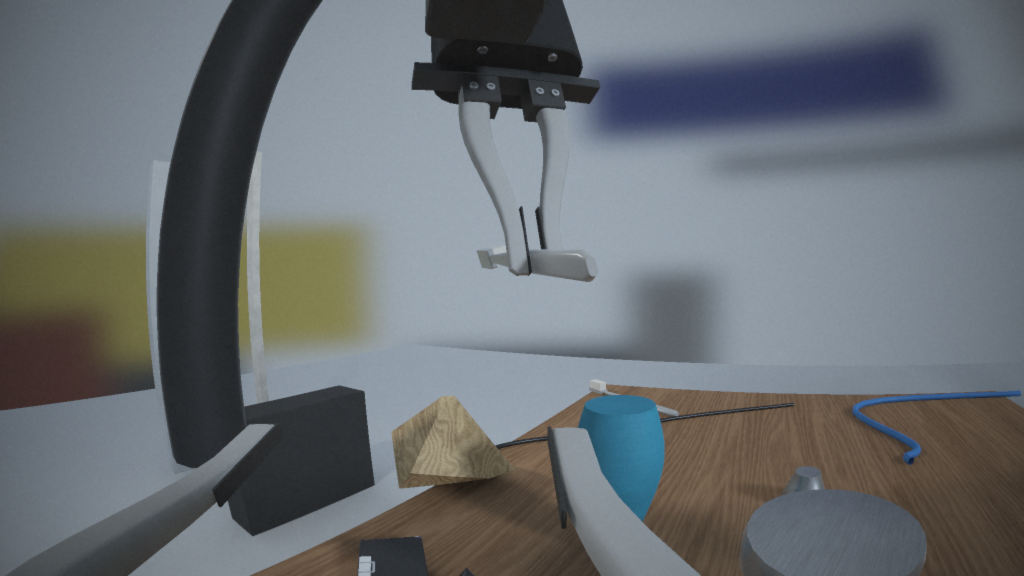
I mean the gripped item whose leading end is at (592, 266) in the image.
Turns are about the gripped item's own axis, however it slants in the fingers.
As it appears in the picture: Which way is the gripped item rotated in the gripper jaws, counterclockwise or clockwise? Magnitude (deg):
17.2° counterclockwise
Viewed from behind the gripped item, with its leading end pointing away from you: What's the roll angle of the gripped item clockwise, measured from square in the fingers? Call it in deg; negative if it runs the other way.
17.2
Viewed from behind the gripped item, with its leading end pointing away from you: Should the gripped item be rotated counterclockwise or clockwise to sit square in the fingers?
counterclockwise
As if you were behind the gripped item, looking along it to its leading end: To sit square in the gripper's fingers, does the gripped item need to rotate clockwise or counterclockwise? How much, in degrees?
17.2° counterclockwise
